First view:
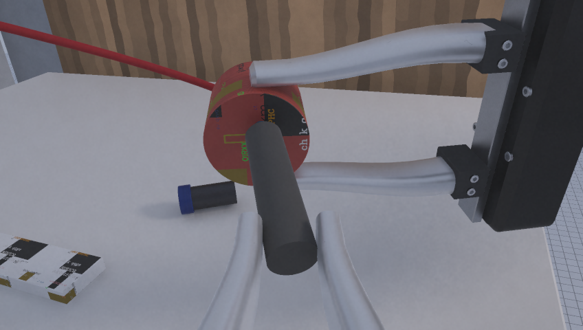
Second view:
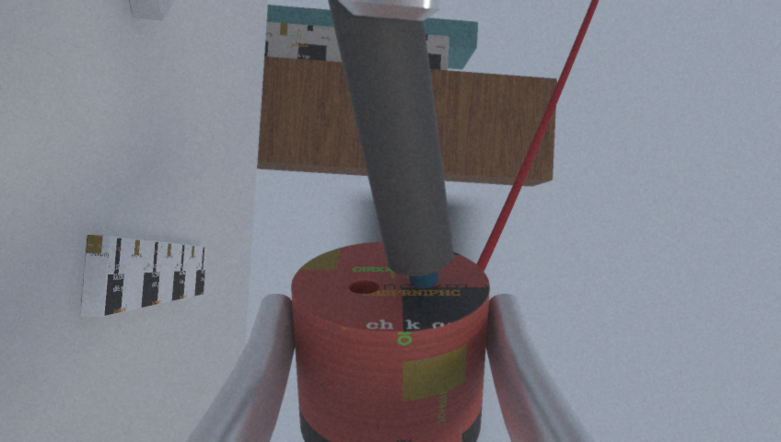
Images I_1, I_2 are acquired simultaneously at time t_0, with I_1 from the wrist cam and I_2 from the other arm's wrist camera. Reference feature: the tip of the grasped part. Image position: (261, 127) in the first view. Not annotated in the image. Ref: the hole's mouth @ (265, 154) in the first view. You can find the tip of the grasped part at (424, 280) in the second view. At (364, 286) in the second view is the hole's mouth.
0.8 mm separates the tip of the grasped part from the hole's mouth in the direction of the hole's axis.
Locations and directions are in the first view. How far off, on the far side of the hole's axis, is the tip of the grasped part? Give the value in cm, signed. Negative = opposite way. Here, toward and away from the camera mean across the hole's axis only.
-1.4
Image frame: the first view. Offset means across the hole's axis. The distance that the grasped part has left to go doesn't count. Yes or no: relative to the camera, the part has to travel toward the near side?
No
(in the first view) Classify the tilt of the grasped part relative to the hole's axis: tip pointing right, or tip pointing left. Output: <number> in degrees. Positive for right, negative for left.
-7
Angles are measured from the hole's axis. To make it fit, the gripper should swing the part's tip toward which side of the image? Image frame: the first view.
Right
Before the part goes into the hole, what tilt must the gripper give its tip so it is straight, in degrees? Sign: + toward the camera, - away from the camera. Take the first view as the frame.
-10°
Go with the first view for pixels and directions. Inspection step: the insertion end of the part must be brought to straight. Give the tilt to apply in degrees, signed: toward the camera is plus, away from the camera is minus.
-10°
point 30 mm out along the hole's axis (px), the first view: (266, 192)
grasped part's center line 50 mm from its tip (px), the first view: (281, 211)
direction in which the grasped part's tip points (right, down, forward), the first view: [-0.19, -0.66, 0.73]
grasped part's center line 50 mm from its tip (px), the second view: (387, 71)
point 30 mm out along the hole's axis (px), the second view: (362, 161)
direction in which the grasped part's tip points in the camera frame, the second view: [0.17, 0.87, 0.47]
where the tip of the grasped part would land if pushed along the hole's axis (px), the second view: (424, 283)
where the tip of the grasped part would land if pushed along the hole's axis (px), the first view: (260, 126)
